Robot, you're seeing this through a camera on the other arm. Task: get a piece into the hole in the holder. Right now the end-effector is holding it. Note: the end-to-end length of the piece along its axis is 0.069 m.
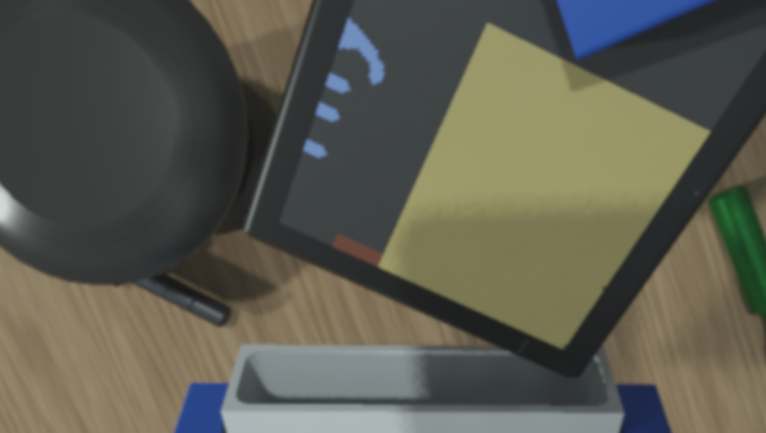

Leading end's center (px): (415, 298)
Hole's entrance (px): (420, 376)
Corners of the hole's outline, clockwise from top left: (247, 350), (596, 351), (612, 406), (232, 404)
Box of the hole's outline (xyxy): [232, 350, 612, 406]
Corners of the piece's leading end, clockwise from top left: (264, 219), (564, 353), (567, 378), (249, 237)
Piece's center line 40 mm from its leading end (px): (539, 46)
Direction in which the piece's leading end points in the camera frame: [-0.38, 0.76, 0.52]
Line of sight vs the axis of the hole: 45°
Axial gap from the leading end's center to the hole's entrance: 10.8 mm
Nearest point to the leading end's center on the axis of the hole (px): (421, 325)
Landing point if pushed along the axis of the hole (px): (415, 349)
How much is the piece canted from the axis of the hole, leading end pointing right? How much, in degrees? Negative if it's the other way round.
-23
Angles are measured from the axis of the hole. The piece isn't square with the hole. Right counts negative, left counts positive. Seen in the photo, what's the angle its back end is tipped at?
-23°
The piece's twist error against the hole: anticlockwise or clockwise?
The twist error is clockwise.
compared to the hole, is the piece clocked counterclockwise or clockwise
clockwise
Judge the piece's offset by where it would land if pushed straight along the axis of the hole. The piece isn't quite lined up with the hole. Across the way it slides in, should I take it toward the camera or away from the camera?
toward
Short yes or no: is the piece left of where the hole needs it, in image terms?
Yes
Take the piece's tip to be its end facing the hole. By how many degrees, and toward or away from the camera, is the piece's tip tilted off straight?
7 degrees, toward the camera.
